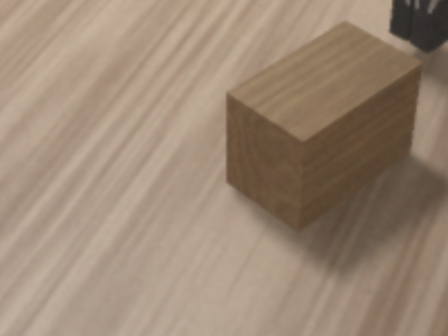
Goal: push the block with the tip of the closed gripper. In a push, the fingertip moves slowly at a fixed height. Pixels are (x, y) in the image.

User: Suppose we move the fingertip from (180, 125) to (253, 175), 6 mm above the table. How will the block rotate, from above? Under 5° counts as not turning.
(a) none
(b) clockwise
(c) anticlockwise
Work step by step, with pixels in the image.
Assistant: In the image, it goes mostly right.
The center of mass is at (322, 123). Projected to the push's height, it's at (320, 153).
The push's line passes below the center of mass.
Pushing right, below the center of mass, turns it counterclockwise.
Answer: c
